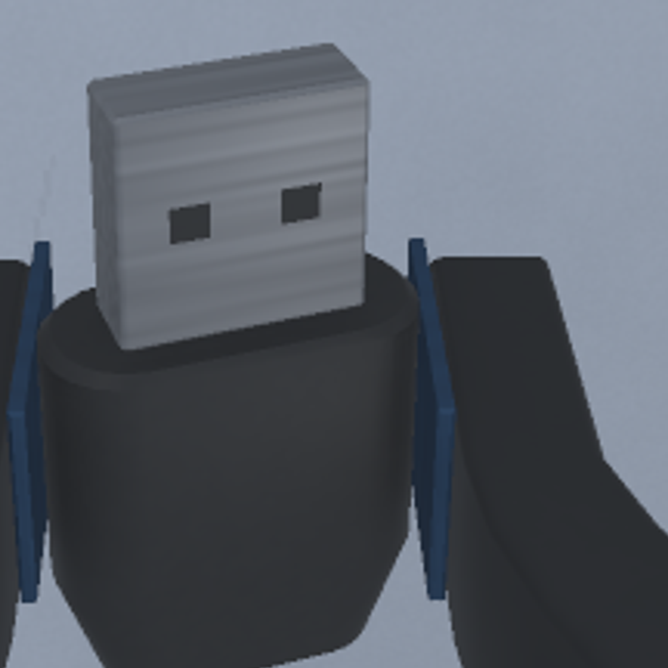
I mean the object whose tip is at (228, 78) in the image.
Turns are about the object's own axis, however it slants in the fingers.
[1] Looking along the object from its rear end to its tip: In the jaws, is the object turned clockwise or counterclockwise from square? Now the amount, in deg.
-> 19° clockwise
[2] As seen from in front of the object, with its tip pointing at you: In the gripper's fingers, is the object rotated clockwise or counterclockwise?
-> Counterclockwise
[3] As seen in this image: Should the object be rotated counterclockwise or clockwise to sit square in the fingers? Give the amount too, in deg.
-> 19° clockwise
